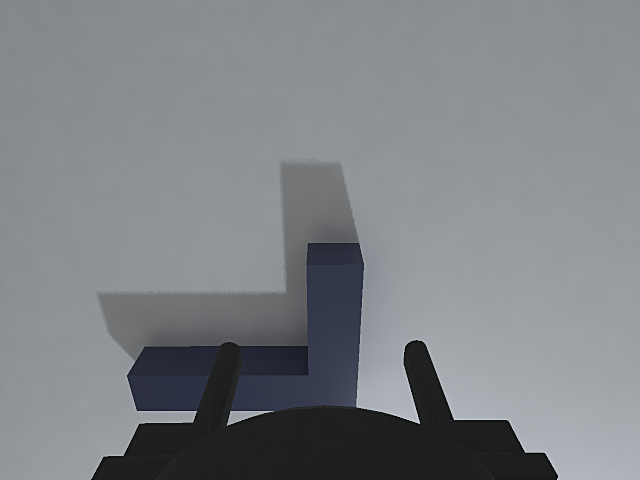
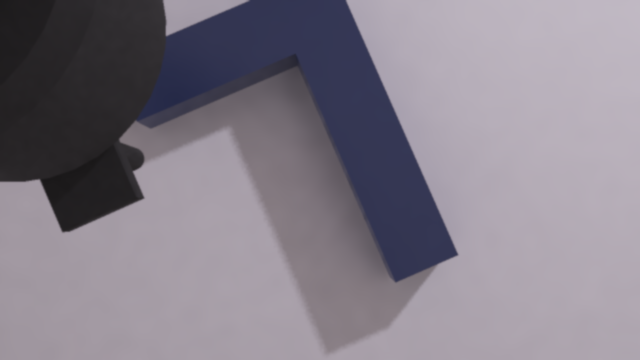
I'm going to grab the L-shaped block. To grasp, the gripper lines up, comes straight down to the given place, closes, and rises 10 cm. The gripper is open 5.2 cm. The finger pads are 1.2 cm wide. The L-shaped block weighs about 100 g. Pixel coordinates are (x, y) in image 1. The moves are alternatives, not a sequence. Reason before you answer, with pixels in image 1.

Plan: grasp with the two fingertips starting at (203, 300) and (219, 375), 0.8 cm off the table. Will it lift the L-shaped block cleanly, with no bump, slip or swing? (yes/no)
Way in: a finger hits the L-shaped block at (206, 400).
Answer: no

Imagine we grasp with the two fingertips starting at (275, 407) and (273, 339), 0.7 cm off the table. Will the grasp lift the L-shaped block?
Way in: clear.
The fingers overlap it by 1.5 cm from their tips.
Width at the pads: 2.5 cm
Once gripped, the pads press on it head-on.
Weight: about 100 g
Center of mass: (276, 355), 1.5 cm horizontally from the middle of where it's gripped
The pads can hold that.
Answer: Yes

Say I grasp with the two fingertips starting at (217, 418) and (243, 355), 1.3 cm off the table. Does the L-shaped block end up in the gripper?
Way in: clear.
The fingers overlap it by 1.0 cm from their tips.
They meet a corner or a slope.
That's too steep for friction to hold.
Answer: No

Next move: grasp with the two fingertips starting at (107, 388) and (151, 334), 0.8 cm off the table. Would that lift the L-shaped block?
Way in: clear.
The fingers overlap it by 1.5 cm from their tips.
They only catch its edge, so the first finger pushes it aside.
Answer: No

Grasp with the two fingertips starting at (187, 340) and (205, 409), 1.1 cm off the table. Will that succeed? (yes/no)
Way in: clear.
The fingers overlap it by 1.2 cm from their tips.
Width at the pads: 2.5 cm
Once gripped, the pads press on it head-on.
Weight: about 100 g
Center of mass: (276, 355), 4.9 cm horizontally from the middle of where it's gripped
The pads can hold that.
Answer: yes
